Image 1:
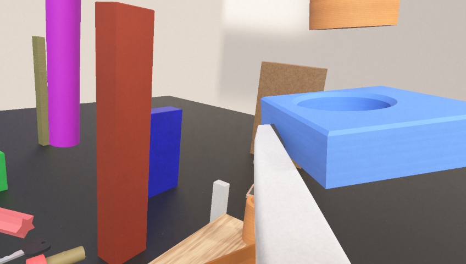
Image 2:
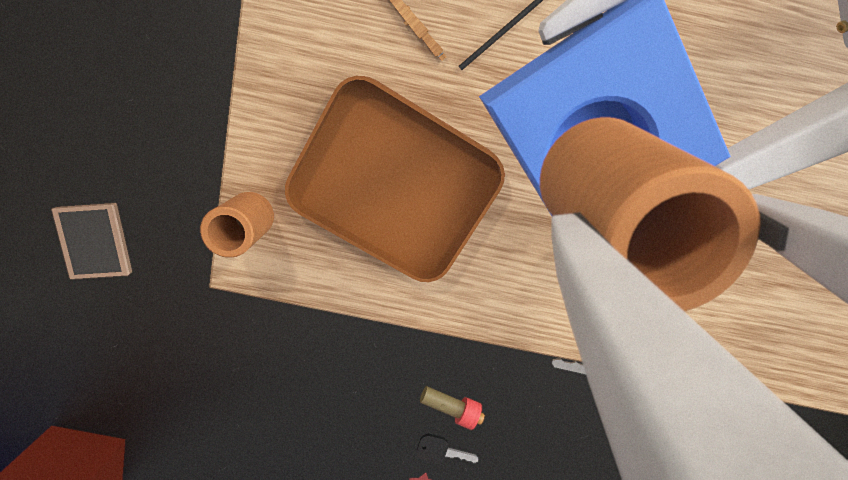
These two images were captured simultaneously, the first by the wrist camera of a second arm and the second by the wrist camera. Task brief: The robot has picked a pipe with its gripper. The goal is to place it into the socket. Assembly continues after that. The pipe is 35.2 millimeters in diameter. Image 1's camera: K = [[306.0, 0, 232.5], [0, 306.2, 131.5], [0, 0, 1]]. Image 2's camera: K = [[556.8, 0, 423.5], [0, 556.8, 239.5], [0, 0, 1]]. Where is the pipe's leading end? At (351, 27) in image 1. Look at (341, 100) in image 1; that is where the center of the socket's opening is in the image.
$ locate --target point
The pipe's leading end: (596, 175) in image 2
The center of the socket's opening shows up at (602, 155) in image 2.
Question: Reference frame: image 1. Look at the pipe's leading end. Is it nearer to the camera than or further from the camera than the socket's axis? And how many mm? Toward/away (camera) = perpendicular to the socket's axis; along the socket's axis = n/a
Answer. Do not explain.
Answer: Further, 12.7 mm
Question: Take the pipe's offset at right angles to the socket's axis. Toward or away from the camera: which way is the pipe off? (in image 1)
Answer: Away from the camera
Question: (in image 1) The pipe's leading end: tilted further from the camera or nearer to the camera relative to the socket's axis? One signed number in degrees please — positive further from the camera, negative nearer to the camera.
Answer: 0
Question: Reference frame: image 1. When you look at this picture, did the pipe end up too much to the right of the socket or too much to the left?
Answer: right
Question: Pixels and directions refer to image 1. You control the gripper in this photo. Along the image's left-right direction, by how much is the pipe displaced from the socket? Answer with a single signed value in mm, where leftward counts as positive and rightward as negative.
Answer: -2.2 mm
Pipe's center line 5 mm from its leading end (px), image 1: (351, 15)
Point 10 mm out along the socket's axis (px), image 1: (343, 76)
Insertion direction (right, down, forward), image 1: [0.06, 0.96, 0.28]
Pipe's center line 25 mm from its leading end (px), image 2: (631, 204)
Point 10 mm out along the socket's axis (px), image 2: (613, 163)
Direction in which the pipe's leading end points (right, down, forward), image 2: [-0.08, -0.40, 0.91]
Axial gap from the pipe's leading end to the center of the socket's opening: 29.0 mm
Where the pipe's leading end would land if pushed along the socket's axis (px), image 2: (567, 150)
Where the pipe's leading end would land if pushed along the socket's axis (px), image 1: (347, 94)
